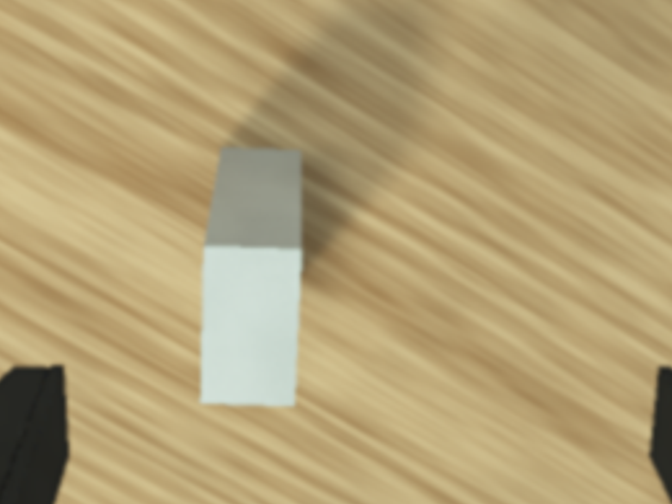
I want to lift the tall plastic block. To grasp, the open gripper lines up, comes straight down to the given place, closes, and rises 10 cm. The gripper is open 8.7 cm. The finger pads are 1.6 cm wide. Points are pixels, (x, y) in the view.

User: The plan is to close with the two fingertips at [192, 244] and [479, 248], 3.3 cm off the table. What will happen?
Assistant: It's held firmly, and lifts cleanly.
